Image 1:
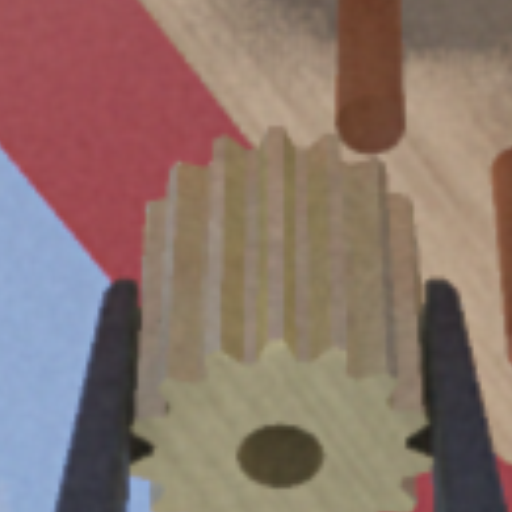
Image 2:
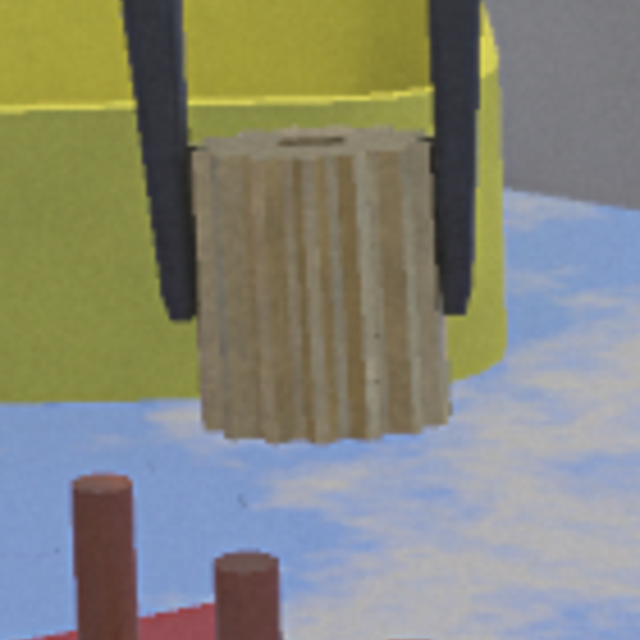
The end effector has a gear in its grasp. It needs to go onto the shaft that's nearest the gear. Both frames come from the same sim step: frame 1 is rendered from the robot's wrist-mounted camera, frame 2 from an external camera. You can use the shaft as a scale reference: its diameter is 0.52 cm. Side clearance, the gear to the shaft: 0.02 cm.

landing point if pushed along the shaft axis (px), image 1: x=283, y=157
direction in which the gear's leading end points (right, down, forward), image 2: [0.06, 1.00, 0.04]
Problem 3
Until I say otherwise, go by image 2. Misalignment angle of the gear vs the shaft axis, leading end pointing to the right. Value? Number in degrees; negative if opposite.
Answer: +1
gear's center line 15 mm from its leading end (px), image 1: x=280, y=383
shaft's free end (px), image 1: x=370, y=125
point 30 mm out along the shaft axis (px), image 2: x=230, y=183
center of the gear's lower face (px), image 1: x=280, y=236
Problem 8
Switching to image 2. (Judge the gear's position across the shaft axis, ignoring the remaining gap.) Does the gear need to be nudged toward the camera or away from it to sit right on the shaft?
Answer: Toward it
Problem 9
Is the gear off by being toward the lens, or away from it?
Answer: Away from the lens, 2 mm.
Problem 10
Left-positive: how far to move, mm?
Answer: 7 mm
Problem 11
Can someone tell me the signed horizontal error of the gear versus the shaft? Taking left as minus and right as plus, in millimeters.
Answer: +7 mm
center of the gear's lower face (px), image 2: x=326, y=420
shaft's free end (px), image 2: x=245, y=562
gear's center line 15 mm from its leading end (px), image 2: x=316, y=227
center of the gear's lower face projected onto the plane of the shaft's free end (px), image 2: x=330, y=550
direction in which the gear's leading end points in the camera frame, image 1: [0.00, -0.52, 0.85]
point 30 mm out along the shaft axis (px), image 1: x=374, y=373
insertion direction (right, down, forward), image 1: [0.02, -0.43, 0.90]
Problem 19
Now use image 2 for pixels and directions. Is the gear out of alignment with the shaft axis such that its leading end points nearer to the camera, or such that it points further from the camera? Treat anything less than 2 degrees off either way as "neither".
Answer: nearer
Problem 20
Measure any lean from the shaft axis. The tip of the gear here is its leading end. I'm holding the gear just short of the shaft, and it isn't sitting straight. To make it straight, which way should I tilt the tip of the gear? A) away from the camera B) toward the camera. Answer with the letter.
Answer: A
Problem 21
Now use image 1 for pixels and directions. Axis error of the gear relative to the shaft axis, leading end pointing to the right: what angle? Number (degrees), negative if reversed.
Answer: -1
